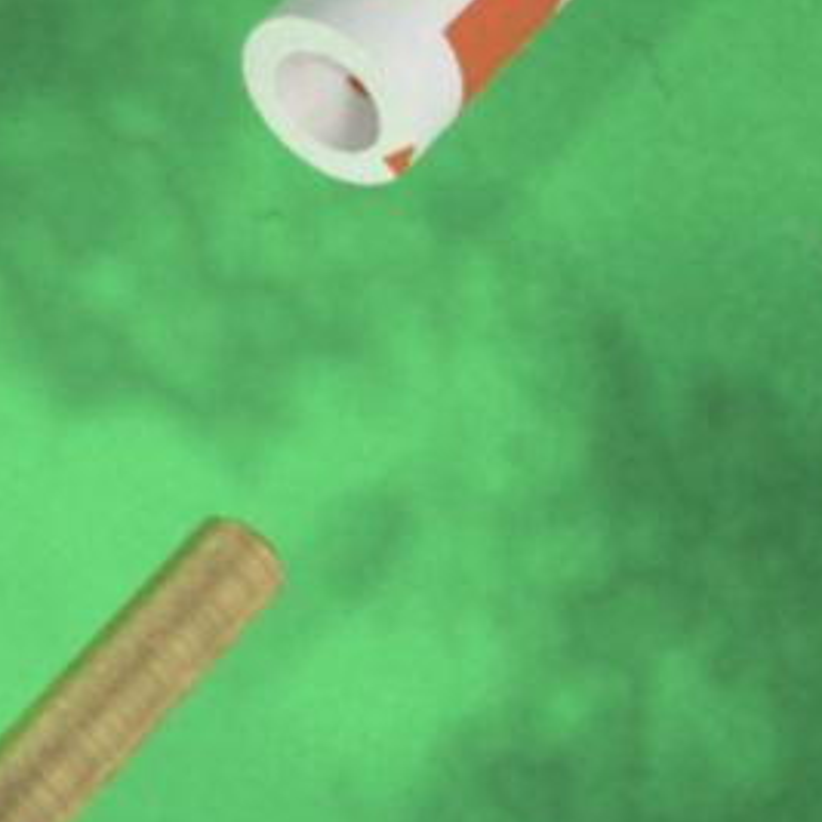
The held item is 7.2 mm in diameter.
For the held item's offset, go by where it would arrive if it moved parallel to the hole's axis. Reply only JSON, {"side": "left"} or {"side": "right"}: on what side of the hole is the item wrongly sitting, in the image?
{"side": "right"}
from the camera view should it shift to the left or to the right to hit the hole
to the left
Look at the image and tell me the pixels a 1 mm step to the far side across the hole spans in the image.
8.1
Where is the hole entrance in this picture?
[326, 102]
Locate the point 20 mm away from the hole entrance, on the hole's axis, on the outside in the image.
[156, 275]
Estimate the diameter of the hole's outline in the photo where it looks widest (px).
127 px
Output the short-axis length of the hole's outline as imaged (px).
75 px
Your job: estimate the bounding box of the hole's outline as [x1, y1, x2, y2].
[274, 50, 380, 153]
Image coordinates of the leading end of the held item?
[248, 548]
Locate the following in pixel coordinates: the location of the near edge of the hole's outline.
[351, 71]
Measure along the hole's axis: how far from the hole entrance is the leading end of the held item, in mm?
31.2 mm
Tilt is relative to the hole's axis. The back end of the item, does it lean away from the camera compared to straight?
No
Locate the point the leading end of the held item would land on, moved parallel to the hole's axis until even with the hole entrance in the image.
[514, 257]
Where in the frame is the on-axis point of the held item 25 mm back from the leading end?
[10, 806]
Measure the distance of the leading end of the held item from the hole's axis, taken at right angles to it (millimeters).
17.7 mm
